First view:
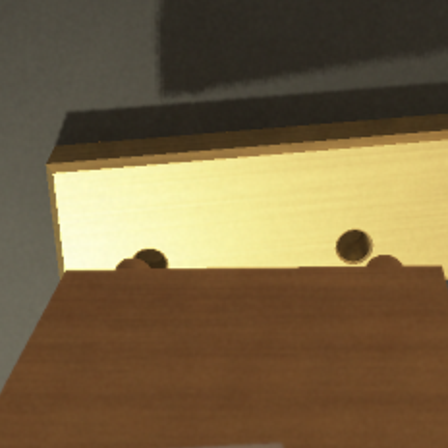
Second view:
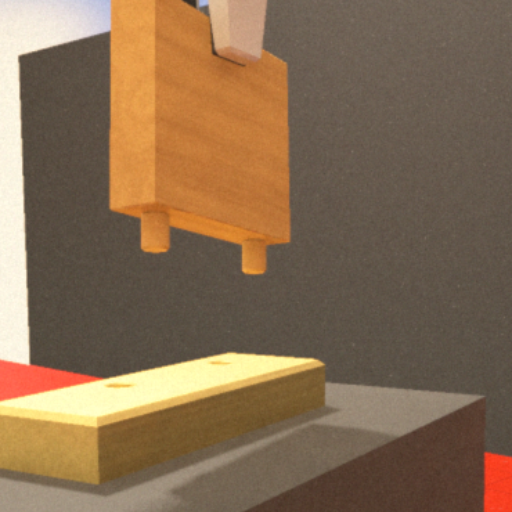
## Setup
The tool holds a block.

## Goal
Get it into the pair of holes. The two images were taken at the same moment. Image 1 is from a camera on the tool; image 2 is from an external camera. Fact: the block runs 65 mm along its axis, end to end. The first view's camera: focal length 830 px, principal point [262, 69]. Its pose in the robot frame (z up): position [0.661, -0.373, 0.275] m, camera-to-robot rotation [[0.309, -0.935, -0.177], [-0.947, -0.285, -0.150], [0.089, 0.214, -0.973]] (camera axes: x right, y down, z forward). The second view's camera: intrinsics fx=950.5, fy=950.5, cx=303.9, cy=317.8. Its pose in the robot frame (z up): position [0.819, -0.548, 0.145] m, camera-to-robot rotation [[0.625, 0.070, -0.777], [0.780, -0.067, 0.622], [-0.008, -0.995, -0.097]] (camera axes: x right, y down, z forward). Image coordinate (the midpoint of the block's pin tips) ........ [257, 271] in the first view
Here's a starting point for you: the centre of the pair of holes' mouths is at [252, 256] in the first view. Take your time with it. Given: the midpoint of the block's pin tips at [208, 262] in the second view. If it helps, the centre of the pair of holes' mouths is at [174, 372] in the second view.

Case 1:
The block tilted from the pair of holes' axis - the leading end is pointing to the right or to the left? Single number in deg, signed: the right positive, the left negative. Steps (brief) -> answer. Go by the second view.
Leading end at [208, 262]
50 mm back along its center line: [207, 85]
If it were straight, that would be at [205, 75]
The difference has a component of 2.6 px to the right
At about 3.67 px/mm, that's 2.6 / 3.67 = 0.7 mm
Its back end leans asin(0.7 / 50) = 1° that way, so its leading end points to the left
=> -1
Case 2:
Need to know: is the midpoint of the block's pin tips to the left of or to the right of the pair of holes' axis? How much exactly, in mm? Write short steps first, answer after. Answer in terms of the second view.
Leading end at [208, 262], pair of holes at [174, 372]
Gap along the axis ≈ 31.3 mm
Pushed straight in, it lands at [210, 375]
Its miss has a component of 35.8 px to the right
Scale that way ≈ 3.6 px/mm
Offset = 35.8 / 3.6 = 9.9 mm
=> 9.9 mm right
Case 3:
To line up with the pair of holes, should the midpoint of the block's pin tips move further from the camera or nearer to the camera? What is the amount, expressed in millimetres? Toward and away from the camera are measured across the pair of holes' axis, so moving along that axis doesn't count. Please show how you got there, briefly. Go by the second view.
The second view: leading end at [208, 262], pair of holes at [174, 372]
The first view: leading end at [257, 271], pair of holes at [252, 256]
Let g be the gap along the axis, d the offset away from the second view's camera, and s the offset to the right in the second view
s ≈ 9.9 mm
In the second view it looks 30.0 mm out along the axis: 0.99 g + 0.15 d = 30.0
In the first view it looks 0.4 mm across the axis (right is positive): -0.86 d - 0.51 s = 0.4
Solving: g = 31.3 mm, d = -6.3 mm
=> 6.3 mm further
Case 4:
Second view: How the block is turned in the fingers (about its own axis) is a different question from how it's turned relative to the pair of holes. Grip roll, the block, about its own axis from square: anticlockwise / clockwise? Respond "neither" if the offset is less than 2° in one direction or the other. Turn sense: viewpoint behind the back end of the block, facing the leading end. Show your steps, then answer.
Across its leading end, its midline runs from [198, 263] to [218, 260]
Square in the fingers, that would run from [198, 263] to [218, 260]
So it's rolled about 0°
=> neither
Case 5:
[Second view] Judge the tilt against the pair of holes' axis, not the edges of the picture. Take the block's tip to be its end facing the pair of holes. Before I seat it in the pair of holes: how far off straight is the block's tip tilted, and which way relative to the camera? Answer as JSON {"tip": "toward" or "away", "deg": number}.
{"tip": "toward", "deg": 11}
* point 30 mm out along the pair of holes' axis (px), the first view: [265, 325]
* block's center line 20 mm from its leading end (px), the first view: [247, 340]
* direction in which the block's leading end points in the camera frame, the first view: [0.07, -0.33, 0.94]
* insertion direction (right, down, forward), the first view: [-0.09, -0.21, 0.97]
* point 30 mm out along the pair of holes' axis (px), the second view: [172, 266]
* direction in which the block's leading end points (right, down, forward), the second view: [0.02, 0.99, -0.10]
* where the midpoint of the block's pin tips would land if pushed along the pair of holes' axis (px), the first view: [245, 207]
